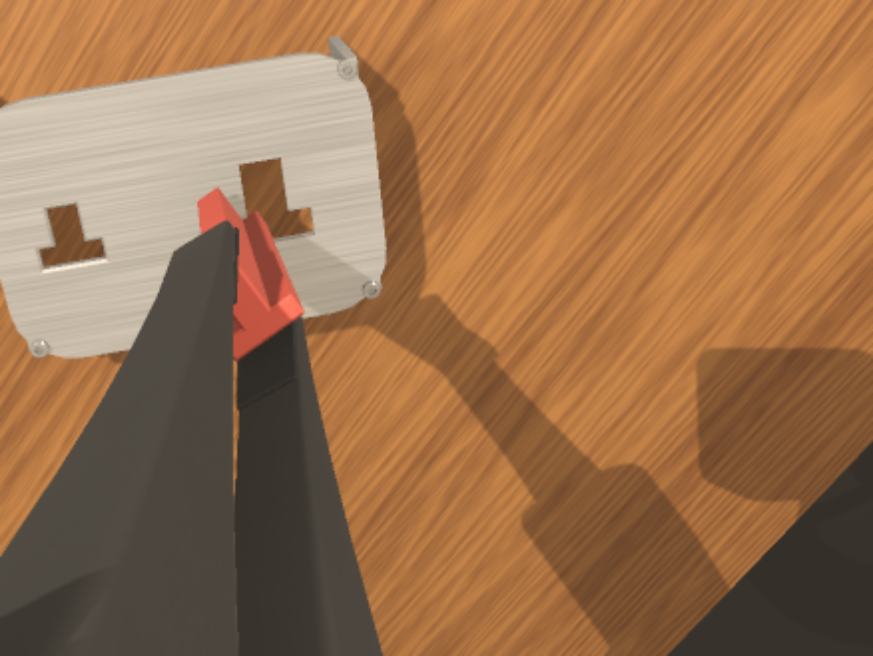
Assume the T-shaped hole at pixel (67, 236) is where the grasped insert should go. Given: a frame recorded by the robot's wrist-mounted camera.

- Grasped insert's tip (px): (224, 217)
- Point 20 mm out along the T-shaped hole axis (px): (61, 268)
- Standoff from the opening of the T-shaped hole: 8.2 mm
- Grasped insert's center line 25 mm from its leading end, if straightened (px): (232, 257)
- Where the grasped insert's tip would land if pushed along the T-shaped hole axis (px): (222, 205)
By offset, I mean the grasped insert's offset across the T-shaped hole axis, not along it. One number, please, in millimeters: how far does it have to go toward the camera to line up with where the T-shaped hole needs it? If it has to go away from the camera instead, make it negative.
-9.3 mm
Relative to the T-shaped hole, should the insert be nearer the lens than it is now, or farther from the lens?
Farther
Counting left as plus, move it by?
40.7 mm
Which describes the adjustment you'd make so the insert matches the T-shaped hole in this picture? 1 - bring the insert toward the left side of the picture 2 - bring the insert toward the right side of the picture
1
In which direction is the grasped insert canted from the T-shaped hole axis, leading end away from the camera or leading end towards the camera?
Away
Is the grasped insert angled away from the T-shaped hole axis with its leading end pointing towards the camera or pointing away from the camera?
Away
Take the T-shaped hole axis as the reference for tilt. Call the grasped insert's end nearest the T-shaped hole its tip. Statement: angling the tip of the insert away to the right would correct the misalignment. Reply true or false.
false
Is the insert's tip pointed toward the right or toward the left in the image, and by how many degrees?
Toward the right, 2°
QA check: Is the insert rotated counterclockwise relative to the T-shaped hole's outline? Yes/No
Yes
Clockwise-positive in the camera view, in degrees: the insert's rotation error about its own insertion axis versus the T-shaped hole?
-26°
